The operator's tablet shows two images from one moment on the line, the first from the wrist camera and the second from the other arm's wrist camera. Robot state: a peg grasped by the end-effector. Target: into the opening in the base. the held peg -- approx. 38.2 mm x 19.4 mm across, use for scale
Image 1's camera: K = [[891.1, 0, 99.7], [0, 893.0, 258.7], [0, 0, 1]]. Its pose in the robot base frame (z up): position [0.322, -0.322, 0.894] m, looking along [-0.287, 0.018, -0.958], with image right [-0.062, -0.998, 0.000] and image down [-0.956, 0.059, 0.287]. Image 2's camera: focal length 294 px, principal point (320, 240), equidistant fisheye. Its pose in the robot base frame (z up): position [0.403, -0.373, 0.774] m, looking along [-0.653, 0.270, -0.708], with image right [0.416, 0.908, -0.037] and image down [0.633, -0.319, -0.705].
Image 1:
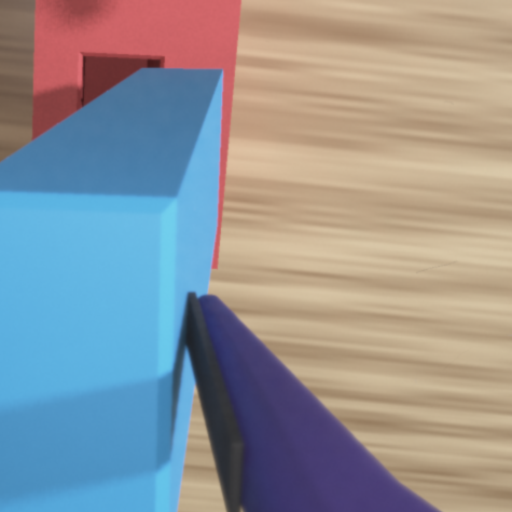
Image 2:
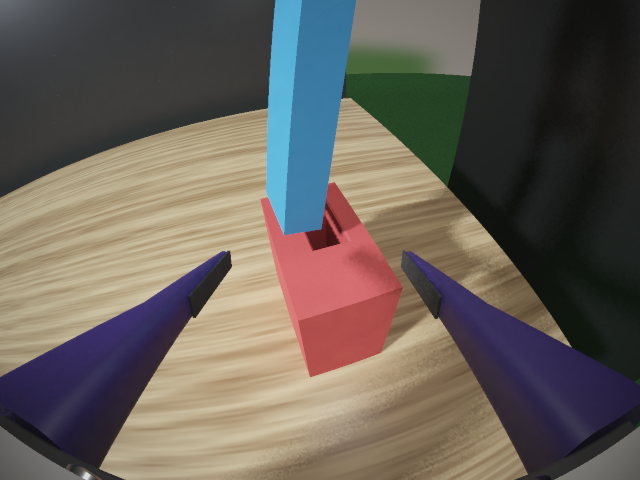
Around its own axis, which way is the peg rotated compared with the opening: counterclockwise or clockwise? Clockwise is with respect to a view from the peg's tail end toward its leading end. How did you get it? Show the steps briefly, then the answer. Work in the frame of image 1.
Across its leading end, its midline runs from (146, 145) to (215, 147)
Matched to the opening, that would run from (146, 144) to (215, 149)
So it's rolled about 3° counterclockwise
Answer: Counterclockwise
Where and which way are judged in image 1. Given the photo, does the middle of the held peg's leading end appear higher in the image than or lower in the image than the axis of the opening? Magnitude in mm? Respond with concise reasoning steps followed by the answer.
Leading end at (180, 146), opening at (117, 134)
Gap along the axis ≈ 12.2 mm
Pushed straight in, it lands at (176, 139)
Its miss has a component of 4.8 px down in the image
Scale that way ≈ 3.84 px/mm
Offset = 4.8 / 3.84 = 1.2 mm
Answer: 1.2 mm lower
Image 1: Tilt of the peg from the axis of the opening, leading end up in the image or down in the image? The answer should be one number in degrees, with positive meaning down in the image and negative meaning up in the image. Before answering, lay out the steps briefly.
Leading end at (180, 146)
50 mm back along its center line: (162, 187)
If it were straight, that would be at (203, 190)
The difference has a component of 1.5 px up in the image
At about 5.07 px/mm, that's 1.5 / 5.07 = 0.3 mm
Its tail end leans asin(0.3 / 50) = 0° that way
Answer: 0
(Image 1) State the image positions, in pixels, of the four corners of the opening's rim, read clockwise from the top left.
(82, 56), (160, 59), (151, 208), (76, 205)
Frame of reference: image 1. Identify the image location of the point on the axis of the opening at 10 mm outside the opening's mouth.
(118, 140)
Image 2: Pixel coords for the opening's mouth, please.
(319, 221)
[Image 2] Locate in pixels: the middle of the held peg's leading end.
(291, 211)
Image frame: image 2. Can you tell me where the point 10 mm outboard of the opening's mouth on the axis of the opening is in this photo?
(319, 208)
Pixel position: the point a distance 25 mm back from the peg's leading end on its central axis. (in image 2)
(294, 170)
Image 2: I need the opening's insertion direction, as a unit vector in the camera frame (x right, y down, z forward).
[0.04, 0.71, 0.71]
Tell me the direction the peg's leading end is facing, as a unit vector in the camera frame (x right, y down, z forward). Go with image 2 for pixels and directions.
[-0.11, 0.74, 0.67]
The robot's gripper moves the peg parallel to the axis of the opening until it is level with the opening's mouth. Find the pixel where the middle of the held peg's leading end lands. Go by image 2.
(293, 227)
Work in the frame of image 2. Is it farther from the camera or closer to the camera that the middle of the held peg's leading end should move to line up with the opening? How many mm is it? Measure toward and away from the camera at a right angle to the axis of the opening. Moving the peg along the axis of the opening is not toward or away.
3.0 mm farther
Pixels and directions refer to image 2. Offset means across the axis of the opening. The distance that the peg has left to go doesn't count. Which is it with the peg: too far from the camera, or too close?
Too close to the camera, 3.0 mm.
